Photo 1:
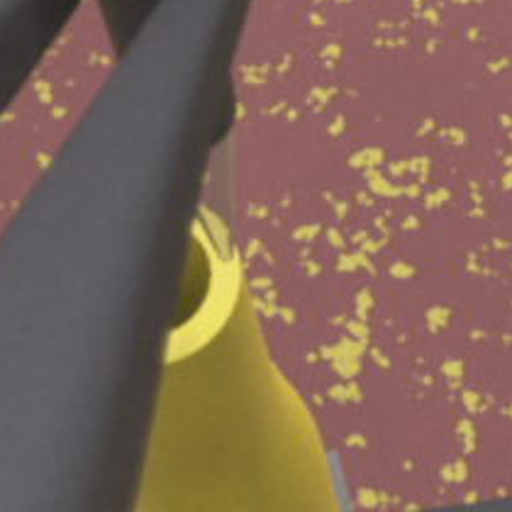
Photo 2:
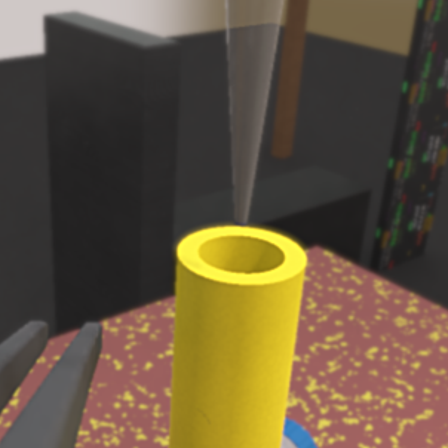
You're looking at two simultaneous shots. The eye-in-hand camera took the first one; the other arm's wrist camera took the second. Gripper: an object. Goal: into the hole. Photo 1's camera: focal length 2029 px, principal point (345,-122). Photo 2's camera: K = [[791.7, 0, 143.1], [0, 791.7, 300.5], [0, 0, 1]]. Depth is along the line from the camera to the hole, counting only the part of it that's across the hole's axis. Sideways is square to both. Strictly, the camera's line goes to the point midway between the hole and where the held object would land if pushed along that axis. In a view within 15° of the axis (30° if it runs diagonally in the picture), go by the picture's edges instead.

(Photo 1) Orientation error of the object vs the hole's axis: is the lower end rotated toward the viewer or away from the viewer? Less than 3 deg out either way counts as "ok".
ok

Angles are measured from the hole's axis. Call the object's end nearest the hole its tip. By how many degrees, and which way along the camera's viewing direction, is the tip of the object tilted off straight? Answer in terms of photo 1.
1.9° away from the camera

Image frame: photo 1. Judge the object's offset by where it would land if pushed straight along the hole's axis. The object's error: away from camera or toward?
Toward the camera.

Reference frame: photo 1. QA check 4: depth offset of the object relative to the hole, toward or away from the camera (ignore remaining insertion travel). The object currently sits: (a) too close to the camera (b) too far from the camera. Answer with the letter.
a

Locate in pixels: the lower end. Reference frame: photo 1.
(226,255)

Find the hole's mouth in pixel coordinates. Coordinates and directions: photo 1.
(149,277)

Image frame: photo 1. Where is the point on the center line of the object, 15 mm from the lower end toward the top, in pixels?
(210,197)

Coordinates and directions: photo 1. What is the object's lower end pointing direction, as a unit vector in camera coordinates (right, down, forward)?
[0.05, 0.52, 0.86]

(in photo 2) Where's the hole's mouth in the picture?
(241,253)

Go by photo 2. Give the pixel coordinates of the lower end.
(240,223)

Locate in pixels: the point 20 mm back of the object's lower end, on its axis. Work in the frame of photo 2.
(250,68)

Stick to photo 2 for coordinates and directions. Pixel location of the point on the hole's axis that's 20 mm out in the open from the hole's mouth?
(253,118)

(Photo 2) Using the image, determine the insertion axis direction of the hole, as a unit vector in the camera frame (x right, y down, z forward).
[-0.02, 0.87, 0.50]

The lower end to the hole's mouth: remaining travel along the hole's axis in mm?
9 mm

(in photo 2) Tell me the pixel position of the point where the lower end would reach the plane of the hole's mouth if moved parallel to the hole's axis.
(235,282)

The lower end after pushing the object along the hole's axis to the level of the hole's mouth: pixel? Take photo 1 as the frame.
(236,288)
